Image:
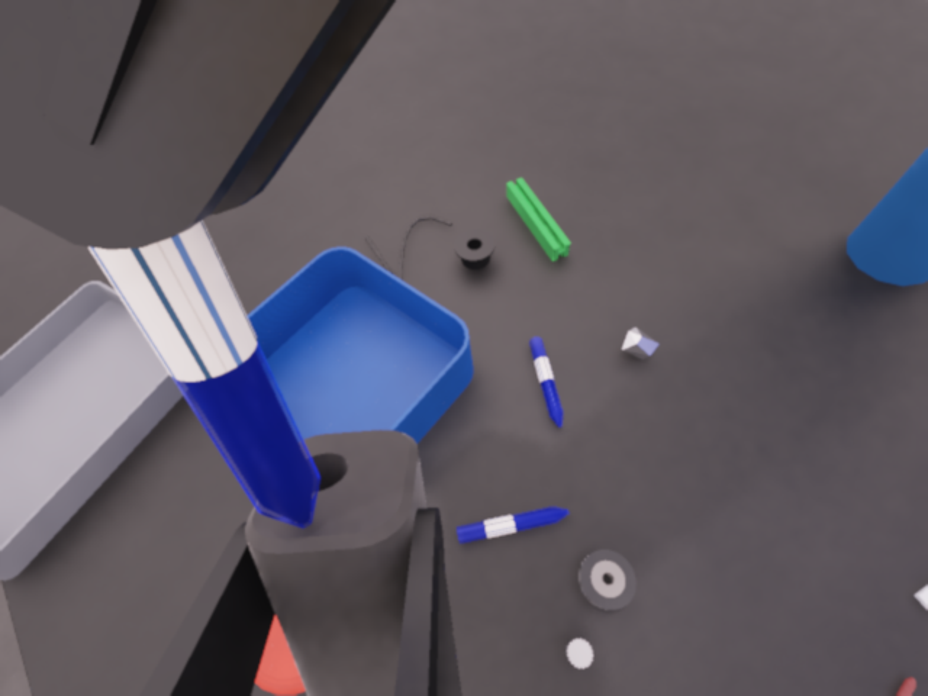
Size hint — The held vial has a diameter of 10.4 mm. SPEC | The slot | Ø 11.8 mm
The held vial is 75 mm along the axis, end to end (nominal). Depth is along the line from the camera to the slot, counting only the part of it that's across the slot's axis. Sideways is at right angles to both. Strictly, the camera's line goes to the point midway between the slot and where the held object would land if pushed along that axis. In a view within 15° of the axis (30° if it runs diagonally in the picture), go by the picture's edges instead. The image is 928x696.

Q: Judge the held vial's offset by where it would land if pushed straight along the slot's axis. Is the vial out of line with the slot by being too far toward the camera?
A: Yes
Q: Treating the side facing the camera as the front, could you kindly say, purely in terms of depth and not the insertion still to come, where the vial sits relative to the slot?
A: In front of it
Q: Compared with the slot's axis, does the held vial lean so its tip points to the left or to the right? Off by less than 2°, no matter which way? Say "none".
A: Right
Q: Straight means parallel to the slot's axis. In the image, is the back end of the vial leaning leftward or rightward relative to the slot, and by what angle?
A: Leftward, 6°
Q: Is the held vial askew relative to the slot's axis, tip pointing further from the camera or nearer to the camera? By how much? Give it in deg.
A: 10° further
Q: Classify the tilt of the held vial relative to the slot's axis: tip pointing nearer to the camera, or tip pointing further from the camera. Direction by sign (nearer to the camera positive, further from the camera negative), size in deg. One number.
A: -10
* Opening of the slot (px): [318, 472]
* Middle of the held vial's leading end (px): [305, 521]
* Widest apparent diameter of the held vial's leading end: 17 px
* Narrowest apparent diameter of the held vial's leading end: 12 px
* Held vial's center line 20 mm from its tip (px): [263, 444]
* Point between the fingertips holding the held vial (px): [109, 204]
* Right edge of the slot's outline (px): [347, 461]
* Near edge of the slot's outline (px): [324, 489]
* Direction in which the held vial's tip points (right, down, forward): [0.10, 0.79, 0.61]
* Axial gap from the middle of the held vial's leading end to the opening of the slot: 0.6 mm
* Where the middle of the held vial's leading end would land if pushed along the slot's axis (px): [305, 523]
